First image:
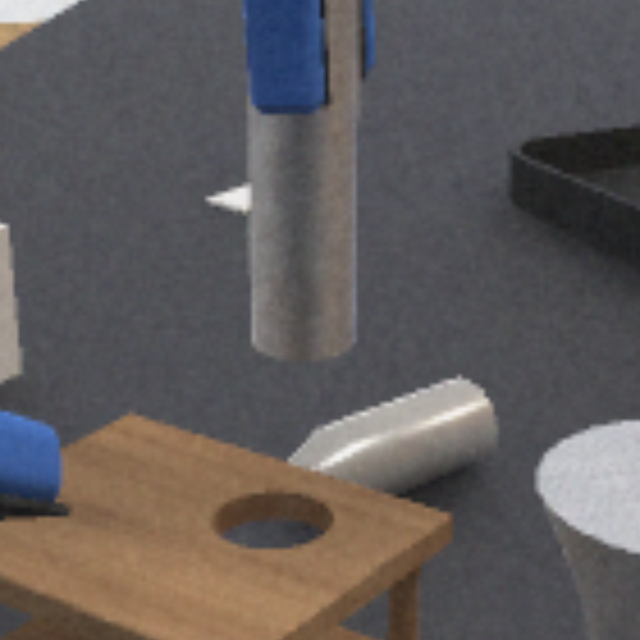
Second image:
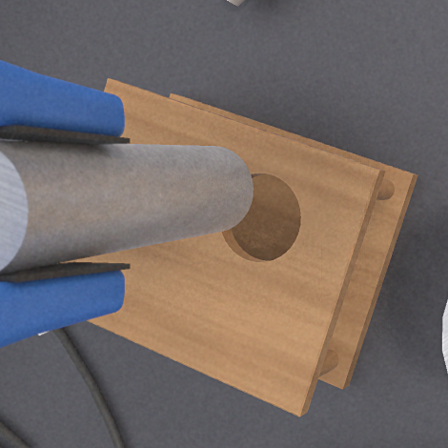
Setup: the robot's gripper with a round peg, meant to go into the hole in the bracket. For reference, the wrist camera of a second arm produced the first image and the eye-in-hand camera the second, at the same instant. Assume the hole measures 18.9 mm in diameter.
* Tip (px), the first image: (304, 338)
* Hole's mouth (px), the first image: (272, 519)
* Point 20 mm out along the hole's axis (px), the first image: (268, 401)
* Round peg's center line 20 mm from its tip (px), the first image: (302, 213)
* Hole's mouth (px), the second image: (259, 217)
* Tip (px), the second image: (213, 189)
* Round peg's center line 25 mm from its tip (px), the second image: (140, 195)
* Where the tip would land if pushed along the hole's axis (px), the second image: (275, 191)
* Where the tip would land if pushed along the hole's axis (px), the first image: (306, 506)

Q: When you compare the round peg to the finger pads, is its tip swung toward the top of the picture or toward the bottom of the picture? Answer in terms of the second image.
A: Up

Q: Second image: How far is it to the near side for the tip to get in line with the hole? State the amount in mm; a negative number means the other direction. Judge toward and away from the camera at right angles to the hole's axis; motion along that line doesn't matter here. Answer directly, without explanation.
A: -4

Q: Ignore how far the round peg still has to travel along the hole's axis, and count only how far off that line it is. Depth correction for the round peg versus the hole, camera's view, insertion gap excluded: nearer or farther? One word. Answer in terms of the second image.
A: farther

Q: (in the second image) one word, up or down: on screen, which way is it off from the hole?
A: up

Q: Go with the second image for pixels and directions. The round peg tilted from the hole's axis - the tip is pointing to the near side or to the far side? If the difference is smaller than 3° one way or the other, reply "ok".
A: ok

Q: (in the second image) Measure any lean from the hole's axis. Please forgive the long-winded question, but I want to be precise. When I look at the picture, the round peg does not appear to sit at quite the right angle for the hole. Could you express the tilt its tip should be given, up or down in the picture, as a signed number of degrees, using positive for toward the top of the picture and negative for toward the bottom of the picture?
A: -3°

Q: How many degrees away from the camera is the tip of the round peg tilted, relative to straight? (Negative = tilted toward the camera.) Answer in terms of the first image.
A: 3°

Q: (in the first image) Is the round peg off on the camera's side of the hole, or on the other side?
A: the other side

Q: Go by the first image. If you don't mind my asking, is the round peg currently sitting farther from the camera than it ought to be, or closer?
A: farther
